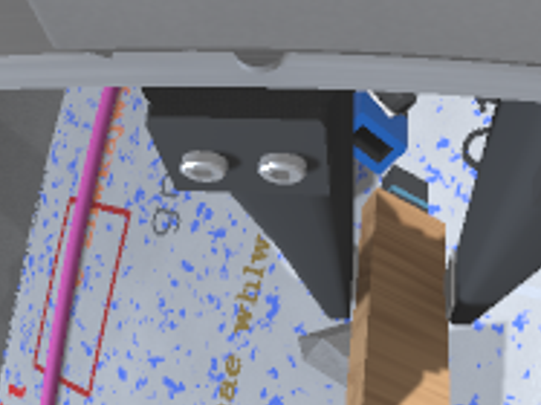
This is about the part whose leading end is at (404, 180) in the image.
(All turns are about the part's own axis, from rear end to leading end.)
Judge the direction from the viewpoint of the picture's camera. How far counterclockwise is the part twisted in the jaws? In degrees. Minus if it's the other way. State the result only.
-29
